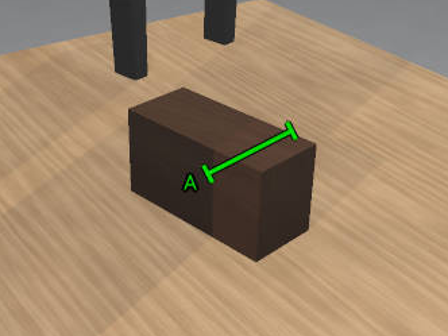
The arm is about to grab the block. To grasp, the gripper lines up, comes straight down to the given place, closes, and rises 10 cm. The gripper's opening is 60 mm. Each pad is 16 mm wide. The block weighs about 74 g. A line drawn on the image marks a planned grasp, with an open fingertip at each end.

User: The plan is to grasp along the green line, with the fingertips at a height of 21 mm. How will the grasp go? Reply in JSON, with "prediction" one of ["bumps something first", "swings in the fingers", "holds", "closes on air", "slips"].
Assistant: {"prediction": "bumps something first"}
